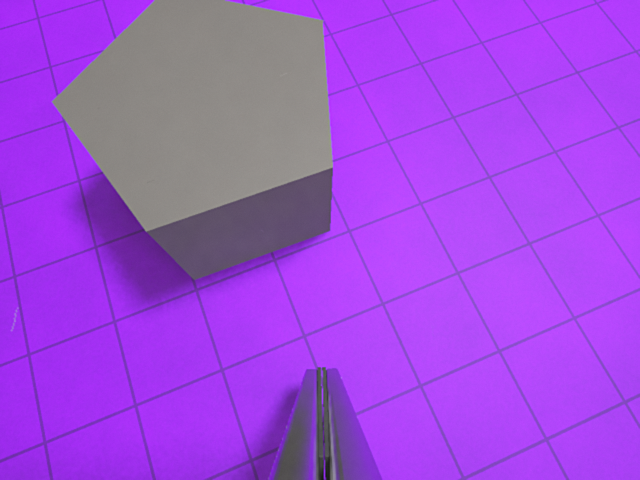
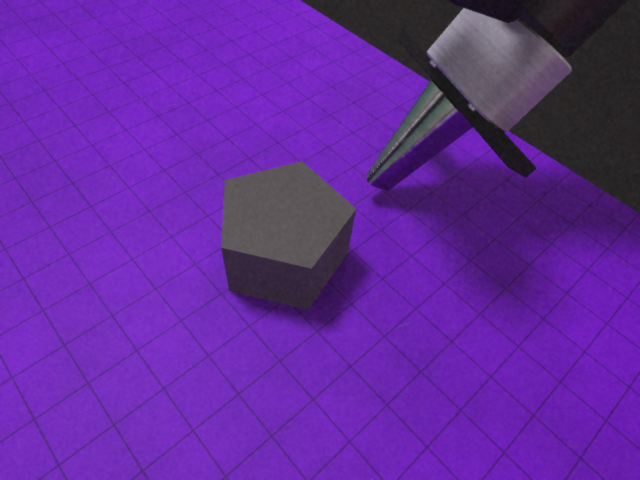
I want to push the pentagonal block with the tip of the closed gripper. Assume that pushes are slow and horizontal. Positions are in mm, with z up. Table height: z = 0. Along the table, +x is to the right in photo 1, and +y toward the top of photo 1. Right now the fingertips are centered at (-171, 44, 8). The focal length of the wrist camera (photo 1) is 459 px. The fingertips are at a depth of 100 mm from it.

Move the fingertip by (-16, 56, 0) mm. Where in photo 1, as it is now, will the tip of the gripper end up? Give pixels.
(260, 171)

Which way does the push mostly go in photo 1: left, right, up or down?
up

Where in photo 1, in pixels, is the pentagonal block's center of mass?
(221, 139)

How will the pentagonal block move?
It slides, and turns counterclockwise by about 15° (seen from above).

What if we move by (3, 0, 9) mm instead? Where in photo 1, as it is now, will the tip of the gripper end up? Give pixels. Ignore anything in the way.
(336, 397)

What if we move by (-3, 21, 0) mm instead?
(307, 303)
